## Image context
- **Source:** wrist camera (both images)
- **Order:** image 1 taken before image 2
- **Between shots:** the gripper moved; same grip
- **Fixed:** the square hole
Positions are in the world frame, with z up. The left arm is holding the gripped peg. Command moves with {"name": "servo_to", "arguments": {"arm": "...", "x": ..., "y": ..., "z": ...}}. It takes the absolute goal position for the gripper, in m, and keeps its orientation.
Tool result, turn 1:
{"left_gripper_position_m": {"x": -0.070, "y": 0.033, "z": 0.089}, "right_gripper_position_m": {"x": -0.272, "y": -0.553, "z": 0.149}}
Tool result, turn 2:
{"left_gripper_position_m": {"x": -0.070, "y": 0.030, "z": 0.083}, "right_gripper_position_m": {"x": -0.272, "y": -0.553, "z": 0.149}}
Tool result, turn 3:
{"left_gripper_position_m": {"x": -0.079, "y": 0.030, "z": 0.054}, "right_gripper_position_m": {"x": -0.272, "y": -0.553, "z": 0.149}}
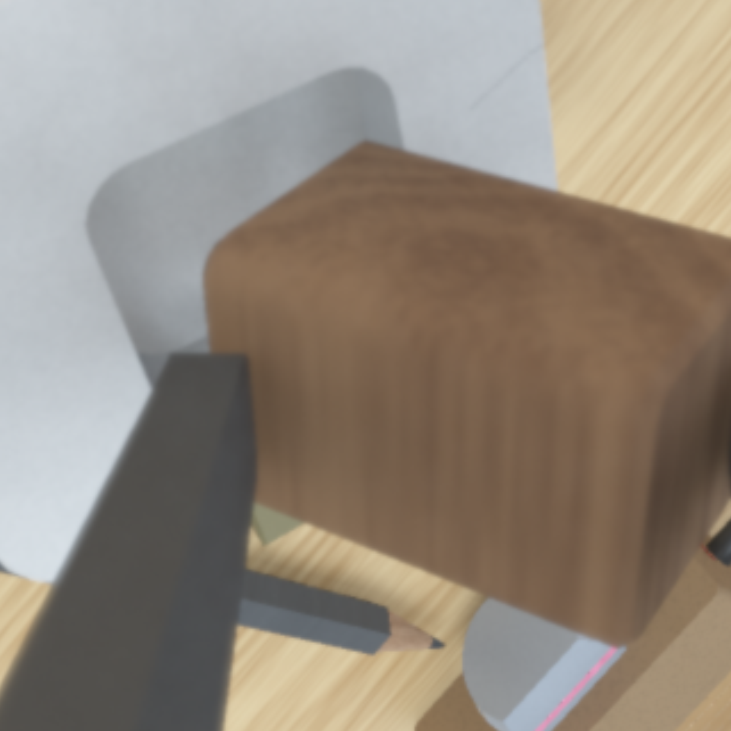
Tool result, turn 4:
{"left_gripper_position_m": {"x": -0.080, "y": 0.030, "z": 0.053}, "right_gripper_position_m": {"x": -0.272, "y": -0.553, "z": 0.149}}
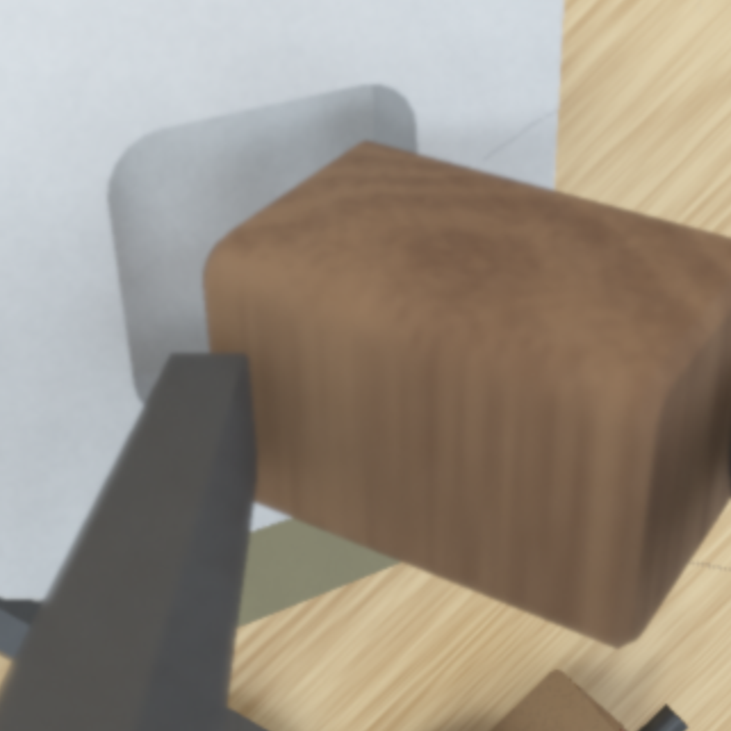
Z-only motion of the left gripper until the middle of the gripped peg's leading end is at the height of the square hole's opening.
{"name": "servo_to", "arguments": {"arm": "left", "x": -0.080, "y": 0.030, "z": 0.046}}
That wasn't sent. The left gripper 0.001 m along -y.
{"name": "servo_to", "arguments": {"arm": "left", "x": -0.080, "y": 0.029, "z": 0.053}}
